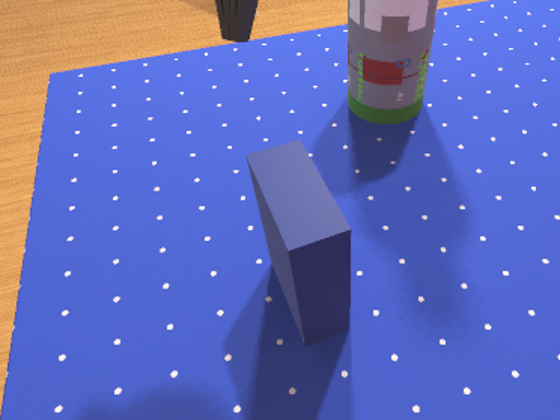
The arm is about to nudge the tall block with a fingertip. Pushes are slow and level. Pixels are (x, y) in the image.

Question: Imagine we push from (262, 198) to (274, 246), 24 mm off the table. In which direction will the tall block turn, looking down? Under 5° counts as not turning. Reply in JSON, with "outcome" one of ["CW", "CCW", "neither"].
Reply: {"outcome": "CCW"}
